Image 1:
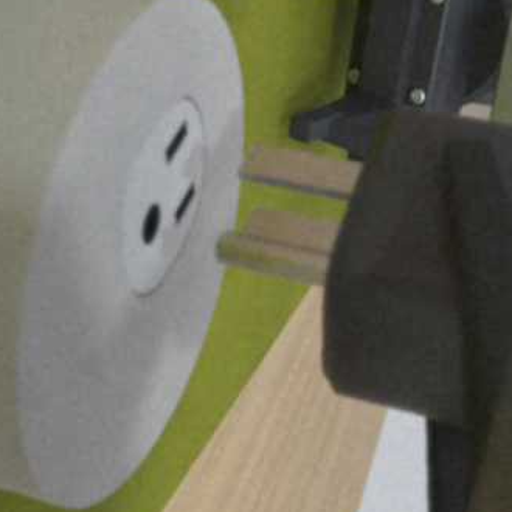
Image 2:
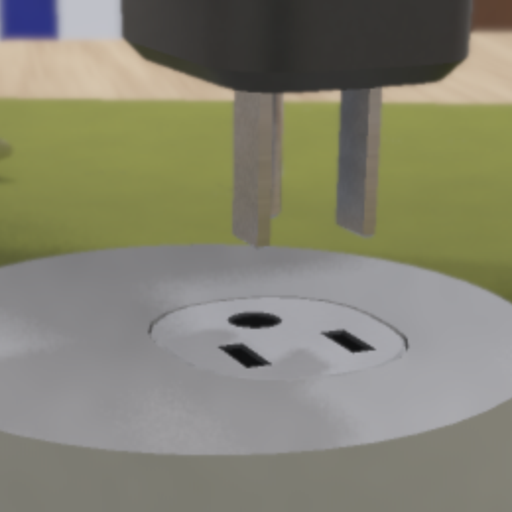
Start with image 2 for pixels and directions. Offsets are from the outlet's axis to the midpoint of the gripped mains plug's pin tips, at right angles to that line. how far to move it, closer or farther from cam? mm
closer, 3.3 mm

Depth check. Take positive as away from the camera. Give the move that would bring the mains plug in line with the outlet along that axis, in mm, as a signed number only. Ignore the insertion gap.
-3.3

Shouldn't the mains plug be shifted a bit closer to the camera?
Yes
